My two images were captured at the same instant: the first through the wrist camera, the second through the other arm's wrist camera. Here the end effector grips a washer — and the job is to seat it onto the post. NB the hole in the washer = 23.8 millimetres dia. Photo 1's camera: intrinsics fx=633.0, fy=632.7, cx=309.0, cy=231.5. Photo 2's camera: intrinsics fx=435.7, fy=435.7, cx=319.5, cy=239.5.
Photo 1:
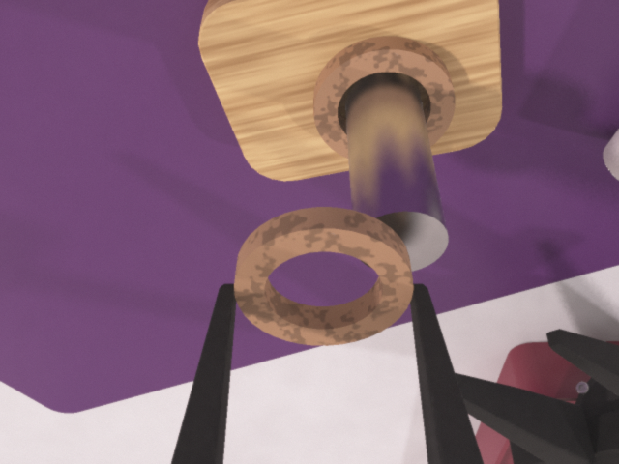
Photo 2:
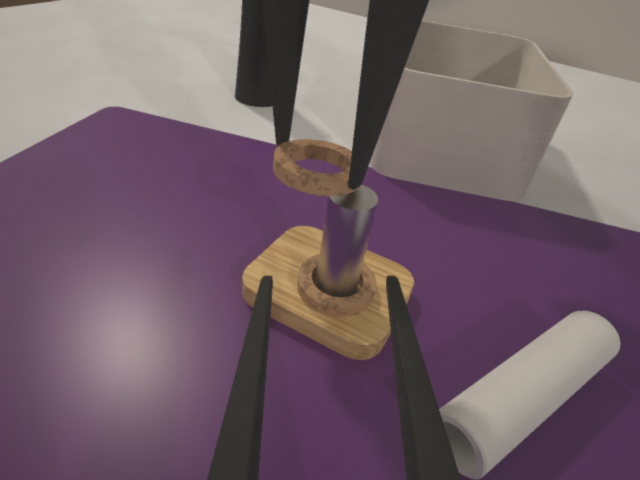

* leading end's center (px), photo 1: (323, 270)
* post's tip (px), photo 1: (400, 243)
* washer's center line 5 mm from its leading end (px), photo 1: (323, 288)
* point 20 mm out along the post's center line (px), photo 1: (411, 324)
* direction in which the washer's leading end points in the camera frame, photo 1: [0.00, -0.70, 0.72]
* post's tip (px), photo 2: (353, 195)
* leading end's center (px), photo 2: (317, 172)
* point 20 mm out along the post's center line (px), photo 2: (362, 149)
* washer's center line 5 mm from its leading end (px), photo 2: (319, 161)
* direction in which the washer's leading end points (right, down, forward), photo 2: [-0.16, 0.80, 0.58]
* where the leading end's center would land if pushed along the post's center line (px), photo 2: (316, 181)
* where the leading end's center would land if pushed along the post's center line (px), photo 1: (322, 256)

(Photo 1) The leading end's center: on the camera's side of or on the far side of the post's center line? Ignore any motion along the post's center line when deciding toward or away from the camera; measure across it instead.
far side

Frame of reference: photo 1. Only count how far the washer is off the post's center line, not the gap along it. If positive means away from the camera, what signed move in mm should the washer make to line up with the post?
-2.1 mm

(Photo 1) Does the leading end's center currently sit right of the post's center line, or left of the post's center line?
left

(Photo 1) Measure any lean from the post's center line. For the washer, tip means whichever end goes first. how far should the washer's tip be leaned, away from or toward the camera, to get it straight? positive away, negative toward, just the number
-4°

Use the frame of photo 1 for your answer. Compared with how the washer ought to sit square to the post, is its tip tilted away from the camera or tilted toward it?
Away from the camera
